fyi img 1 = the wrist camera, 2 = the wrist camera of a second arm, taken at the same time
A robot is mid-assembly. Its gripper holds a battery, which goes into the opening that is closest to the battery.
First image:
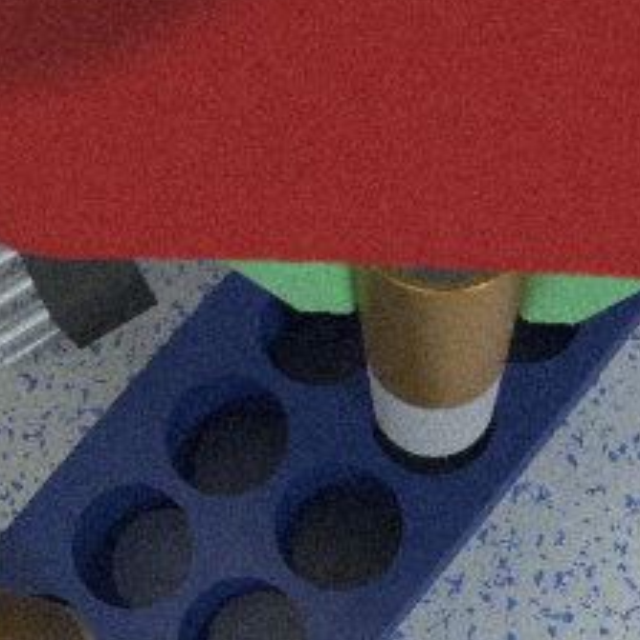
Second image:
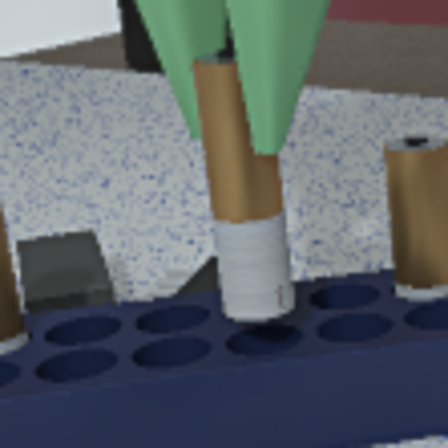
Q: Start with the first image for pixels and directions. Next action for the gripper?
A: It's lined up and straight, so guide it straight in.
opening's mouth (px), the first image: (433, 413)
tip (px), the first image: (433, 398)
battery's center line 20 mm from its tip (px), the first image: (435, 356)
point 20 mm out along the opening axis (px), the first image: (434, 375)
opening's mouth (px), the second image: (264, 339)
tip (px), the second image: (260, 308)
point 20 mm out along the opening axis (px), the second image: (255, 267)
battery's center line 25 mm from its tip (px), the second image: (248, 215)
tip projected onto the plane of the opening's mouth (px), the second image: (264, 339)
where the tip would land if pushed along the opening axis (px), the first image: (432, 414)
